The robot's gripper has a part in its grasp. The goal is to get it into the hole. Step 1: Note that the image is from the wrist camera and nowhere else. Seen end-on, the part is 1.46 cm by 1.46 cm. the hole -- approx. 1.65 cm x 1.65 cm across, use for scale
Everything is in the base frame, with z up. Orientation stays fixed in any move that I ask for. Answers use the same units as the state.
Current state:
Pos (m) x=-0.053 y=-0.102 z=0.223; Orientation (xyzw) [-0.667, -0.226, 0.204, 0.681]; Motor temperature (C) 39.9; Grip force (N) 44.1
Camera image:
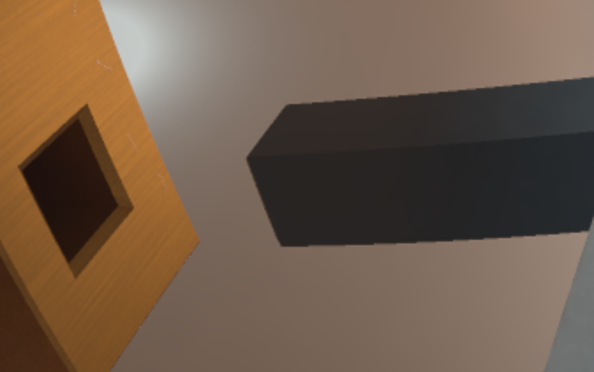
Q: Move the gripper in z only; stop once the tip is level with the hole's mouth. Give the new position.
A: x=-0.053 y=-0.102 z=0.187
